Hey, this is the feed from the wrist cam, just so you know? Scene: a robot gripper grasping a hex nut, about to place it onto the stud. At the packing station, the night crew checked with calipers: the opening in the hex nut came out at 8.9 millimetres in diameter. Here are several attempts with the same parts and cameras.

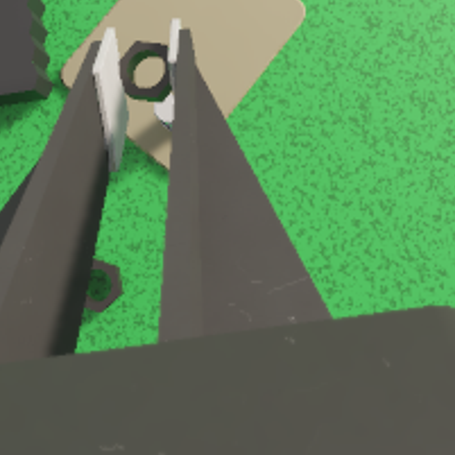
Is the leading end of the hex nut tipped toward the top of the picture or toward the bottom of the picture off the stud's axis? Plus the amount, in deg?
2.8° down

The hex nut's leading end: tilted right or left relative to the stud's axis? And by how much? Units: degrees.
6.0° right

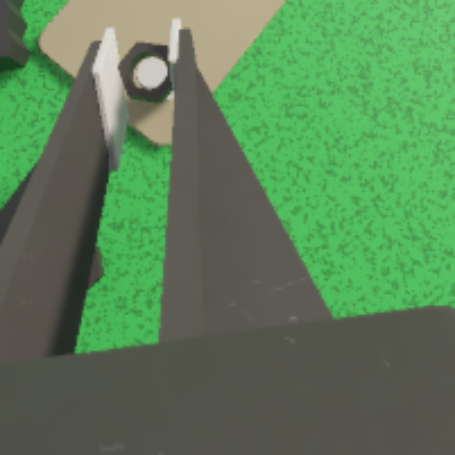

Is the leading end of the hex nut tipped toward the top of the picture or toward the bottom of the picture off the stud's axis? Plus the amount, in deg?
0.1° up

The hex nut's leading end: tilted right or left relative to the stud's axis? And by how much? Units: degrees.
1.1° right
